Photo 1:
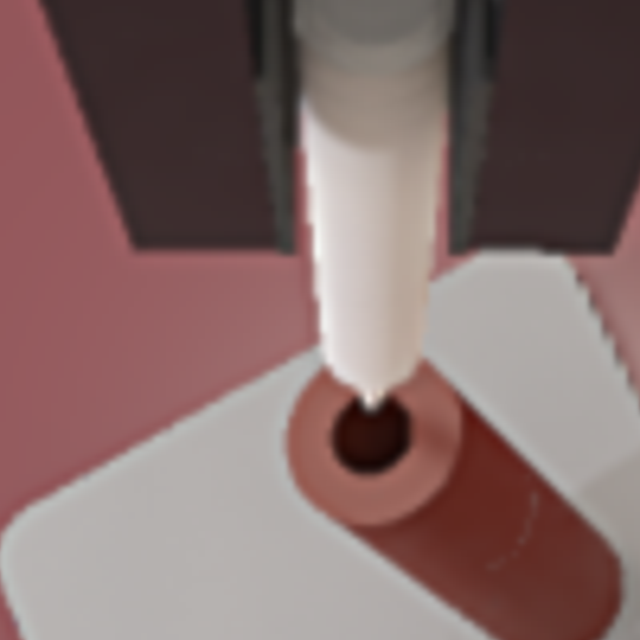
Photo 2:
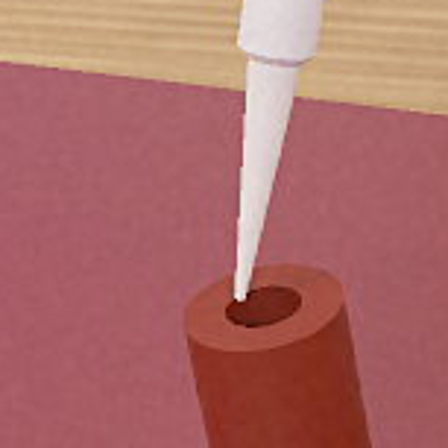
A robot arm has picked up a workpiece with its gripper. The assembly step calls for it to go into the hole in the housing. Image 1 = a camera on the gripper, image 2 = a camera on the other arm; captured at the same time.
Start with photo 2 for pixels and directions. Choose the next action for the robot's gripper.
Swing the workpiece's back end 18° left and 10° towards the camera, pivoting on its leading end. Shift the workpiece 2.0 mm right and 1.9 mm towards the camera. Then push it straight in.
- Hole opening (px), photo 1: [372, 434]
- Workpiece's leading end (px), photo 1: [372, 401]
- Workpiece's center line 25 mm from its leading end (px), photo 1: [372, 340]
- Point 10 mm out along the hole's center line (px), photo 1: [330, 398]
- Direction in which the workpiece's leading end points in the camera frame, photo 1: [0.02, 0.14, 0.99]
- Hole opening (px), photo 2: [263, 306]
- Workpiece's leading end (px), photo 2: [240, 298]
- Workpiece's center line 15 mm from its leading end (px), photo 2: [262, 147]
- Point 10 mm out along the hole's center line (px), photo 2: [245, 214]
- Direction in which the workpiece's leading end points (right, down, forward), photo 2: [-0.16, 0.97, 0.20]
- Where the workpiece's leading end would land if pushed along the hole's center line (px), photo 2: [240, 301]
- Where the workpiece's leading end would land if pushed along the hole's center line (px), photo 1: [373, 402]
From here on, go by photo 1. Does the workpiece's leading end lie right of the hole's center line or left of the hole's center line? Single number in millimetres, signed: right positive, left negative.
+0.1
